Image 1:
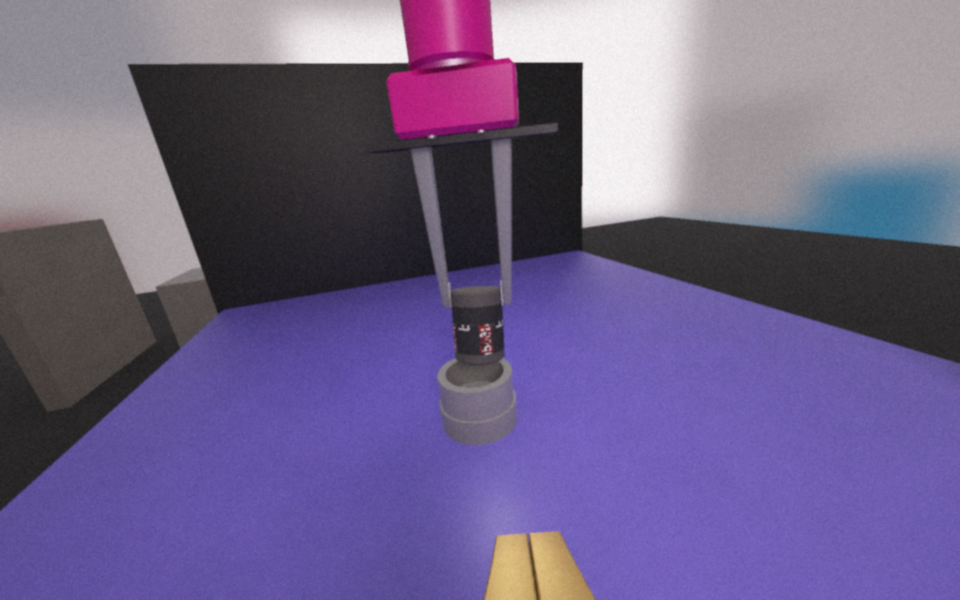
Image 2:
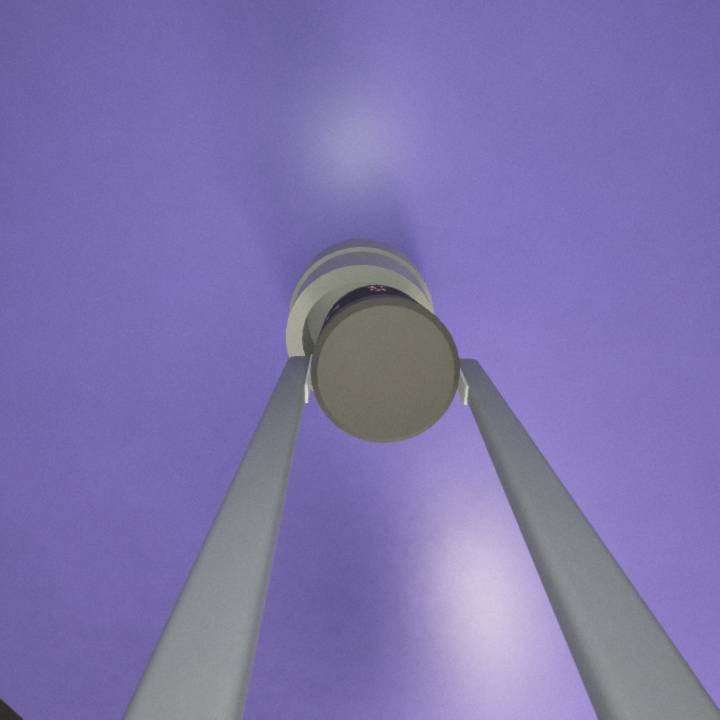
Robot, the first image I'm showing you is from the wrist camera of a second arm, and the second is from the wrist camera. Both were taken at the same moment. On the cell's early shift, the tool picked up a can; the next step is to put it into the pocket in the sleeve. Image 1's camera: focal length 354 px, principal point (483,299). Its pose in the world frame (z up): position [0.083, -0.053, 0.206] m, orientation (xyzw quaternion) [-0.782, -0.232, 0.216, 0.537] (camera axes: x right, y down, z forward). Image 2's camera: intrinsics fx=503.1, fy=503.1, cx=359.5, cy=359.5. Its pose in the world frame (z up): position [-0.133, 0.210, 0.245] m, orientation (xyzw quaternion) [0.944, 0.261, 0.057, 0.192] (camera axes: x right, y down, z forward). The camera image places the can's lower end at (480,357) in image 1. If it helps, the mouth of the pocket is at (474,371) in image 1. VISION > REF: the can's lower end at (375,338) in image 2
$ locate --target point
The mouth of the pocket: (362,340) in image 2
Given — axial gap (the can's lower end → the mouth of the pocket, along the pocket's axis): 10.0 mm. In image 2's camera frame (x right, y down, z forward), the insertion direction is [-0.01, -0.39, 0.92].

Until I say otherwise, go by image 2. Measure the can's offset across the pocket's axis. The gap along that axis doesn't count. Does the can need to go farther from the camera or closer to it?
Farther from the camera, by 4.3 mm.

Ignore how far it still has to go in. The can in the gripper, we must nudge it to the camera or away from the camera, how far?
Away from the camera, 4.3 mm.

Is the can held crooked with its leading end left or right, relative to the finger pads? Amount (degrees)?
left, 0.5°

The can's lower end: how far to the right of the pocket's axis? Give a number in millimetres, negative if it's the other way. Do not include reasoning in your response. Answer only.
+5.5

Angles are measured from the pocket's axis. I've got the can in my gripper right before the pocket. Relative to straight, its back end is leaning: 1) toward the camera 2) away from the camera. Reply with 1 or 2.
1

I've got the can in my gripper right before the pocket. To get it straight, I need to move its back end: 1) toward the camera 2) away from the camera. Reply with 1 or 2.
2

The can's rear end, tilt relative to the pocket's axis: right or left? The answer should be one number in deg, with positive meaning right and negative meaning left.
+1.4
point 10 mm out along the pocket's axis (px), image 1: (473,360)
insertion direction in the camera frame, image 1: [0.09, 0.94, 0.33]
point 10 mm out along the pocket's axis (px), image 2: (362,349)
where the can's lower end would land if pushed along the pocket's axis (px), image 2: (374,329)
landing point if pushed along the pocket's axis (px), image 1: (481,368)
